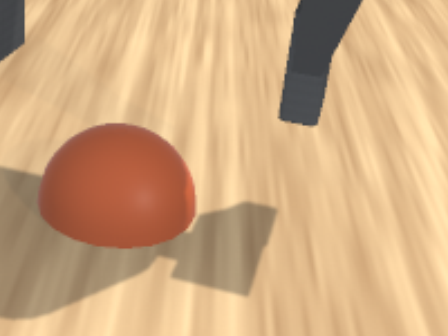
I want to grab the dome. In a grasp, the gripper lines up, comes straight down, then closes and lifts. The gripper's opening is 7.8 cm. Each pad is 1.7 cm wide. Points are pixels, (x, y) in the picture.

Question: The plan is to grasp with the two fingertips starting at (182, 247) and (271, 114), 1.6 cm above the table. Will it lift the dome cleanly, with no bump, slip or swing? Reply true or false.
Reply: false
